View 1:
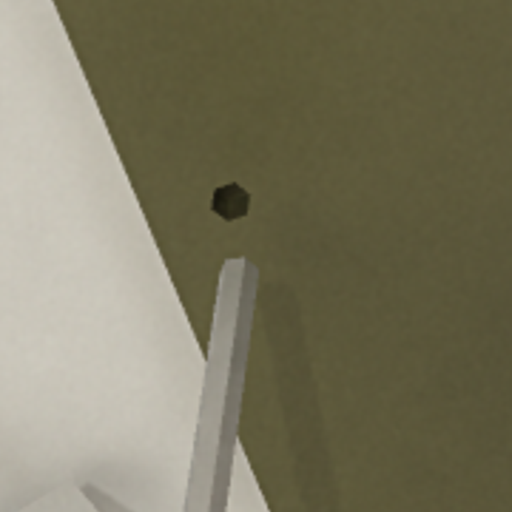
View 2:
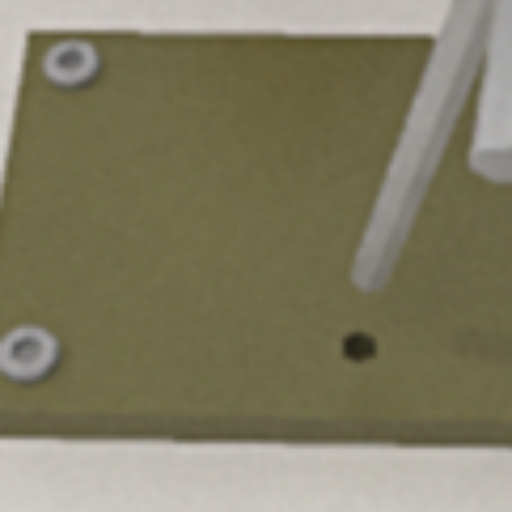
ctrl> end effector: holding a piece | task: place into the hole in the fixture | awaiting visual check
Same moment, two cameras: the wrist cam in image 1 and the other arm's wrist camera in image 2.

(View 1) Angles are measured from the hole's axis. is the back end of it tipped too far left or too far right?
left

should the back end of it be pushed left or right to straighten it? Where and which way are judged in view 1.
right

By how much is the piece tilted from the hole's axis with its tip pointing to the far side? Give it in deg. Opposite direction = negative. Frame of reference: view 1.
-13

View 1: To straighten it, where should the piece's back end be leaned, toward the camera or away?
It should be leaned toward the camera.

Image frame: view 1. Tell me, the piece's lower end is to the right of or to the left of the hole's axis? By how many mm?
Right, 1 mm

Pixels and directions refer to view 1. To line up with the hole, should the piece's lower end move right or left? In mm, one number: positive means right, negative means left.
-1
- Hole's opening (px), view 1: (231, 202)
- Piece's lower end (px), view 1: (239, 270)
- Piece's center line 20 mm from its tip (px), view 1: (214, 447)
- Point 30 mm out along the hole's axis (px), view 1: (231, 383)
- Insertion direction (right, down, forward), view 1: [0.00, -0.62, 0.78]
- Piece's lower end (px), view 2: (368, 276)
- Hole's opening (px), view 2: (359, 347)
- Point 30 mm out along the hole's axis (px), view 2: (352, 134)
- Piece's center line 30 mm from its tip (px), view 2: (441, 95)
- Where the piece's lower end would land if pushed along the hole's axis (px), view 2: (369, 343)
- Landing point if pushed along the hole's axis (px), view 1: (239, 210)
